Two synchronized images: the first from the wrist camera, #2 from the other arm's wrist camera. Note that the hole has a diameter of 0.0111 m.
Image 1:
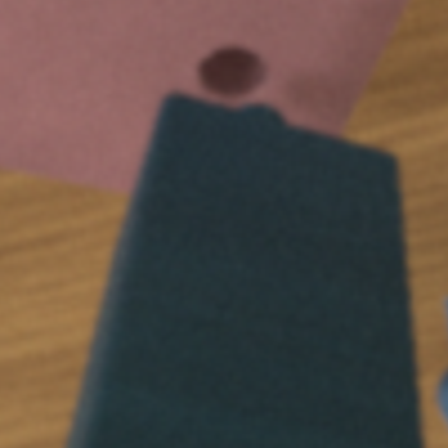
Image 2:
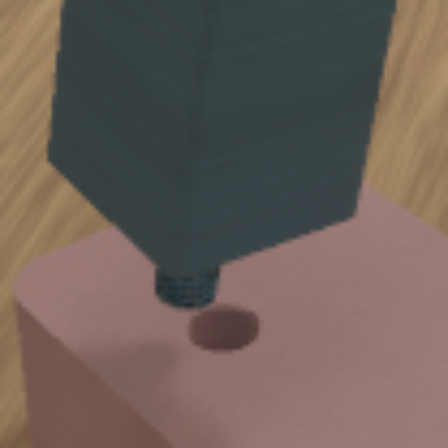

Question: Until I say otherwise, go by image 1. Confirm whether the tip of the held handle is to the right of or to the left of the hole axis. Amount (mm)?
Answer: Right, 4.3 mm

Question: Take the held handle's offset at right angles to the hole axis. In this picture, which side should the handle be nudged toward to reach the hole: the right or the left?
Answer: It should be nudged toward the left.

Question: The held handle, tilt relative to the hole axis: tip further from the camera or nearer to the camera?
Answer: Further

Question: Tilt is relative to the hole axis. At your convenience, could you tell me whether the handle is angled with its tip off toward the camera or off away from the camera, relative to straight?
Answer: Away

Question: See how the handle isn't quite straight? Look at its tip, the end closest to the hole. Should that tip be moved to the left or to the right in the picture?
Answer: Left

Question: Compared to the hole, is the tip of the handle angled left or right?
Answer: Right.

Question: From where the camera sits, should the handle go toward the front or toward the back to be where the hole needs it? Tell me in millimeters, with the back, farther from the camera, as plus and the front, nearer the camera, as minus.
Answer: -3.7 mm

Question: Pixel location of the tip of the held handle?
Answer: (258, 125)

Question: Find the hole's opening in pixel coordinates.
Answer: (233, 75)

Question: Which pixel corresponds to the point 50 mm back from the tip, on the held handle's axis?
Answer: (233, 391)

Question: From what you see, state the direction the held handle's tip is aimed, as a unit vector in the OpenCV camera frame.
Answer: [0.05, -0.49, 0.87]

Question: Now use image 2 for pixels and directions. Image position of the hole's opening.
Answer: (222, 327)

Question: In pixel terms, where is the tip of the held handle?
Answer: (185, 291)

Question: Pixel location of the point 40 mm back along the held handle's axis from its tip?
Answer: (217, 69)

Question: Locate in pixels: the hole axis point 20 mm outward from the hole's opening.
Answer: (220, 221)

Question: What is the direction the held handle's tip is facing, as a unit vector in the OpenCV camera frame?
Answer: [-0.12, 0.80, 0.58]

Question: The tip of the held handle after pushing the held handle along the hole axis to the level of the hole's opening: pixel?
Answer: (186, 331)

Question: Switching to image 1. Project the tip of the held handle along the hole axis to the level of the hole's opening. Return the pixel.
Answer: (258, 92)

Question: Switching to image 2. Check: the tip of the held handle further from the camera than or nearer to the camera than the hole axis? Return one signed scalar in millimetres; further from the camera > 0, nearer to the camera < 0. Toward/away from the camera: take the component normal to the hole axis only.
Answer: -0.9
